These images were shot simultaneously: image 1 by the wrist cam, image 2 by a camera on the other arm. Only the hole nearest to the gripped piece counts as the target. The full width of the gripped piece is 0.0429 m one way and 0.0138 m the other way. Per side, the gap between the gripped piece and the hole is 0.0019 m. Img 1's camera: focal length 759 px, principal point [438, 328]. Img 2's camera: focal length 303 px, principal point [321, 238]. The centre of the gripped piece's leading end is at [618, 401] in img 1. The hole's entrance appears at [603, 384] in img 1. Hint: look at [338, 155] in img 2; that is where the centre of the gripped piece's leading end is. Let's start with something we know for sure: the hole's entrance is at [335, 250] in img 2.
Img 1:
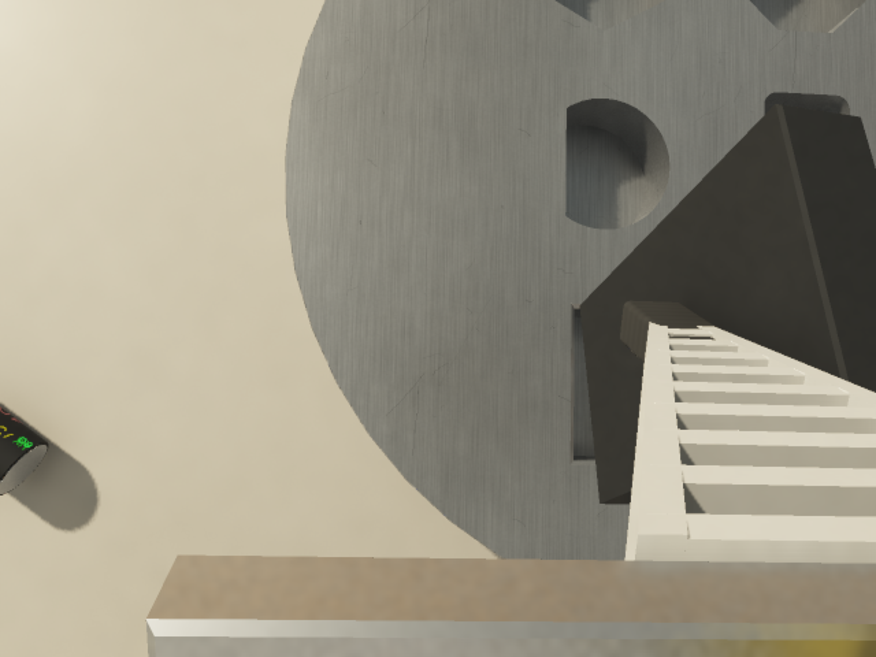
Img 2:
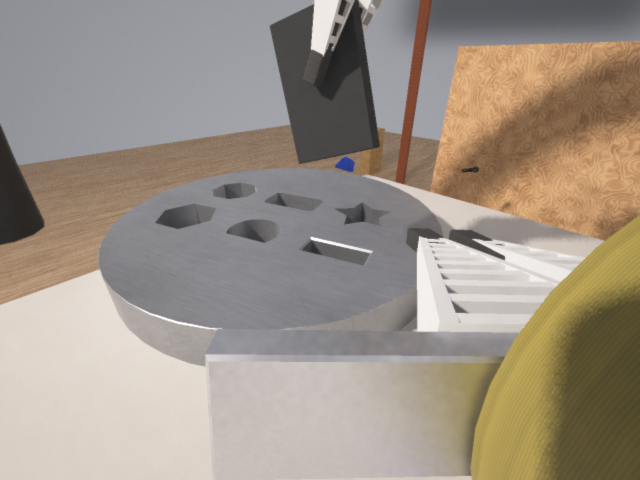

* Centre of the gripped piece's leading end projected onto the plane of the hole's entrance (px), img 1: [546, 402]

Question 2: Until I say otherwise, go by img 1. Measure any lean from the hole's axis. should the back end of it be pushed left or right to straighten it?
left

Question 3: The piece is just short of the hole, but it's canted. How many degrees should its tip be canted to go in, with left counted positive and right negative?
-10°

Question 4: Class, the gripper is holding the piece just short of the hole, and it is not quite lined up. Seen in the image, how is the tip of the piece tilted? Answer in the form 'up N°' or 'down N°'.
down 17°

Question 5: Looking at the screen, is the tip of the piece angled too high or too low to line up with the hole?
Too low
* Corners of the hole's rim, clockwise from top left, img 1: [575, 307], [631, 309], [631, 461], [574, 460]

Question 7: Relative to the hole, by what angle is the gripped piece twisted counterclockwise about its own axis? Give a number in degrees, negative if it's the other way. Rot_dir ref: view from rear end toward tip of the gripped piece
0

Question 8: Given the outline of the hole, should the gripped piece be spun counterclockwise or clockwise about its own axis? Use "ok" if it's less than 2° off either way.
ok
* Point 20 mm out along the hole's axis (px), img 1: [623, 382]
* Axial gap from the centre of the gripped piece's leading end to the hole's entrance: 72 mm
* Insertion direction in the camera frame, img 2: [-0.01, 0.87, 0.50]
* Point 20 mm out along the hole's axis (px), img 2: [336, 225]
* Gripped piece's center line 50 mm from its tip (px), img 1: [764, 304]
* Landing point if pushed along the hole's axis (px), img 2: [334, 265]

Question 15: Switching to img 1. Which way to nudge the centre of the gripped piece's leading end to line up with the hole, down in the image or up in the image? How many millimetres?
Up, 6 mm

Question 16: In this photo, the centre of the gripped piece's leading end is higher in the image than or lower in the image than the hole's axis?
Lower
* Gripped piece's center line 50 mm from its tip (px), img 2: [320, 55]

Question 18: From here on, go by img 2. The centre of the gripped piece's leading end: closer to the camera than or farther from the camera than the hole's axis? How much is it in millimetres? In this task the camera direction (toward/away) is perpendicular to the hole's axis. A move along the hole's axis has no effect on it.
Closer, 18 mm
